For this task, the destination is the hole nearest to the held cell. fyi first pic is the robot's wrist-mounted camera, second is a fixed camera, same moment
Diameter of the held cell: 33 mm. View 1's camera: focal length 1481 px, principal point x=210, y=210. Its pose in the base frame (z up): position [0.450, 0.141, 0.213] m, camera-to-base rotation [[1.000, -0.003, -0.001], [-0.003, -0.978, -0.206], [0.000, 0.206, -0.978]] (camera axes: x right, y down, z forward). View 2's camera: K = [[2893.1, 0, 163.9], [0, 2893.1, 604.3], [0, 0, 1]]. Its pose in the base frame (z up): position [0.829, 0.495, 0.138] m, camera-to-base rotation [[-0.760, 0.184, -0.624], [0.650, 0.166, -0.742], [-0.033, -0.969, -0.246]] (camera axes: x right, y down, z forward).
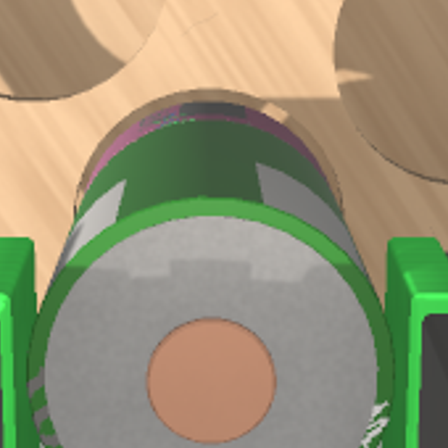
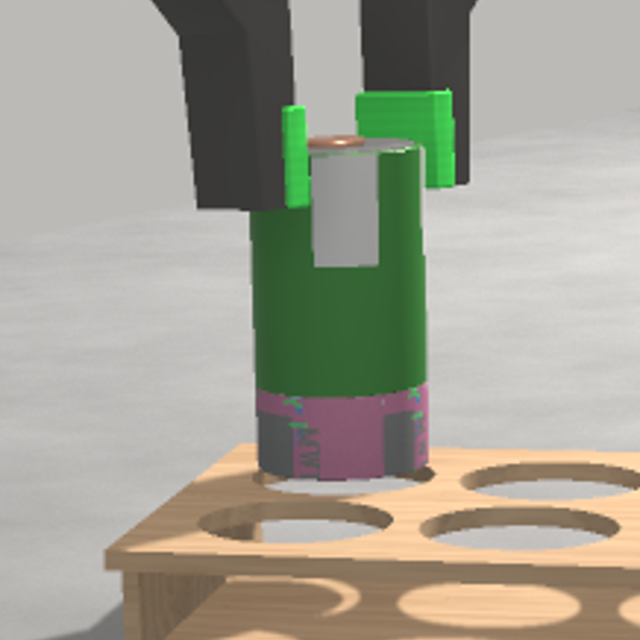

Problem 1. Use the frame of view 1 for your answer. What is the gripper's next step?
It's lined up and straight, so guide it straight in.
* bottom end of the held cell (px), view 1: x=208, y=226
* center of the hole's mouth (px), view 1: x=208, y=222
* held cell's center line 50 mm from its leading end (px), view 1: x=210, y=342
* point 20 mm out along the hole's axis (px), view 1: x=208, y=259
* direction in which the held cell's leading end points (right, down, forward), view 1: [-0.01, -0.21, 0.98]
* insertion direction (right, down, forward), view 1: [0.00, -0.21, 0.98]
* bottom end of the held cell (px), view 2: x=343, y=464
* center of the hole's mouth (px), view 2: x=343, y=475
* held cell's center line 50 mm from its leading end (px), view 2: x=336, y=204
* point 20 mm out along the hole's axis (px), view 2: x=341, y=372
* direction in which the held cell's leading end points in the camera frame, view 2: [0.04, 0.97, 0.25]
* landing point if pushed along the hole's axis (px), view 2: x=343, y=475
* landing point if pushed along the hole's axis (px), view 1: x=208, y=223

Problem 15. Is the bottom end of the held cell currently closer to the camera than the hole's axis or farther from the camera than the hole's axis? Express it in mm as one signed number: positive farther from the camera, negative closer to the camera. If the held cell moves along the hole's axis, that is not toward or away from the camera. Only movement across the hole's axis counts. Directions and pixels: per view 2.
0
